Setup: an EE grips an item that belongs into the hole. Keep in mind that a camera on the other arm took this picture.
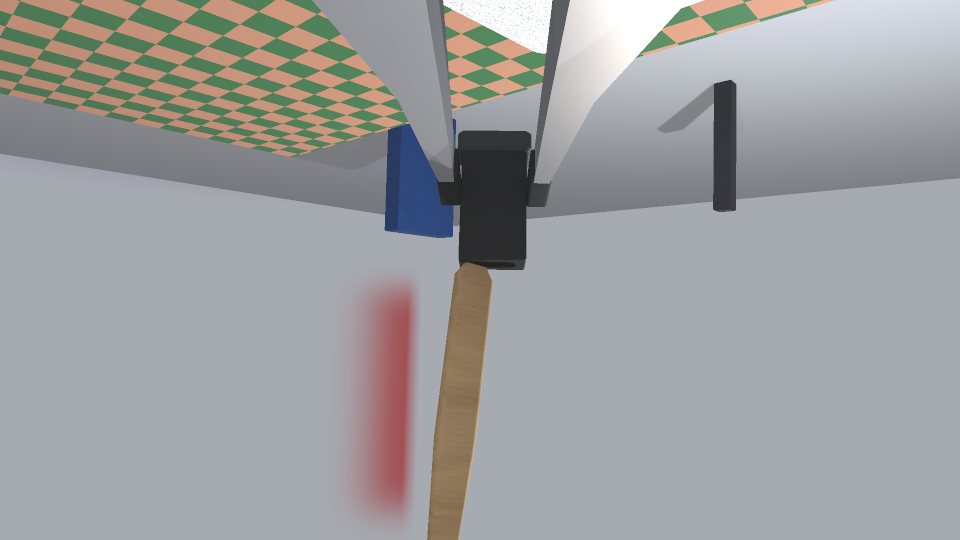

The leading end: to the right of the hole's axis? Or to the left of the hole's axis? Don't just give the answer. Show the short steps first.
Leading end at [475, 265], hole at [492, 264]
Gap along the axis ≈ 0.5 mm
Pushed straight in, it lands at [475, 264]
Its miss has a component of 16.8 px to the left
Scale that way ≈ 3.2 px/mm
Offset = 16.8 / 3.2 = 5.2 mm
=> Left
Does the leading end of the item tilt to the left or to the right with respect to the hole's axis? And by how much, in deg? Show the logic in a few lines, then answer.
Leading end at [475, 265]
50 mm back along its center line: [455, 431]
If it were straight, that would be at [470, 432]
The difference has a component of 14.6 px to the left
At about 3.47 px/mm, that's 14.6 / 3.47 = 4.2 mm
Its rear end leans asin(4.2 / 50) = 5° that way, so its leading end points to the right
=> Right, 5 deg
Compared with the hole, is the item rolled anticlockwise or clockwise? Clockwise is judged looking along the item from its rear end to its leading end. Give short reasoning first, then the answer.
Across its leading end, its midline runs from [464, 262] to [486, 268]
Matched to the hole, that would run from [462, 264] to [487, 267]
So it's rolled about 31° clockwise
=> Clockwise
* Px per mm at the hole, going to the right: 3.2
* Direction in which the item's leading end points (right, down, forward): [0.11, -0.95, 0.28]
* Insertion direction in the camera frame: [0.03, -0.96, 0.27]
